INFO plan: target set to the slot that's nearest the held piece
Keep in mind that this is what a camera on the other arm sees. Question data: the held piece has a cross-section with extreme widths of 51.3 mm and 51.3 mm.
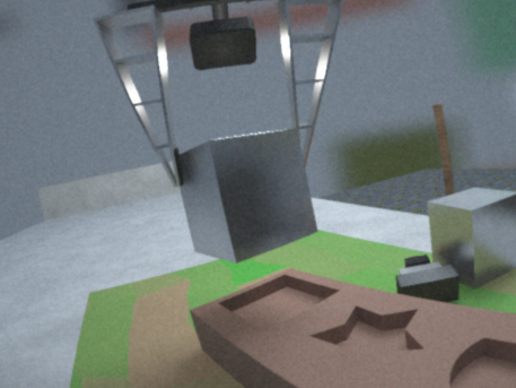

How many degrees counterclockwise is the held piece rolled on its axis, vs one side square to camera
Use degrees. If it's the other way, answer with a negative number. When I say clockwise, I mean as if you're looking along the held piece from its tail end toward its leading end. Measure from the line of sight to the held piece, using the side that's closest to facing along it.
29
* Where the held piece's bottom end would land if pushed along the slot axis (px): (266, 301)
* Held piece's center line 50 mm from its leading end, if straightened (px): (236, 154)
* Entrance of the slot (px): (276, 298)

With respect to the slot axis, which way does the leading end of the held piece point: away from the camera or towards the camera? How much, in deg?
Towards, 3°

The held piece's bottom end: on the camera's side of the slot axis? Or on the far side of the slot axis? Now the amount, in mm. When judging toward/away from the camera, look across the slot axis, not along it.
Camera's side, 2 mm

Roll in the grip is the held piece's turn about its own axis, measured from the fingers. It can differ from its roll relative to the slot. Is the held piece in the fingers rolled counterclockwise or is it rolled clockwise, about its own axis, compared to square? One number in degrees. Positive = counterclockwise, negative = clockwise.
30
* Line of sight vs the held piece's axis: 78°
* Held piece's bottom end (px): (253, 243)

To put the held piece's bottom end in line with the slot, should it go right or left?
Right

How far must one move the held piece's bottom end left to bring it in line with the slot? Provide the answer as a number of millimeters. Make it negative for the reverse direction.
-6
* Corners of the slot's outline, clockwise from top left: (217, 303), (284, 274), (340, 290), (265, 331)
